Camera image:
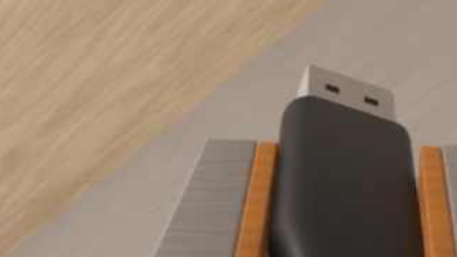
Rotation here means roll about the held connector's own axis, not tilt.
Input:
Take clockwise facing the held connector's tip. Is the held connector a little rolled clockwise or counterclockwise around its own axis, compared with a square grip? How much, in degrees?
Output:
Counterclockwise, 18.9°

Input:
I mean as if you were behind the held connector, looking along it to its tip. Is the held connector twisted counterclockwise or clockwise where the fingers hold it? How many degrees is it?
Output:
Clockwise, 18.9°

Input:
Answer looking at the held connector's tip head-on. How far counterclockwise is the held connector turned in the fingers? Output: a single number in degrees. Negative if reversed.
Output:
18.9
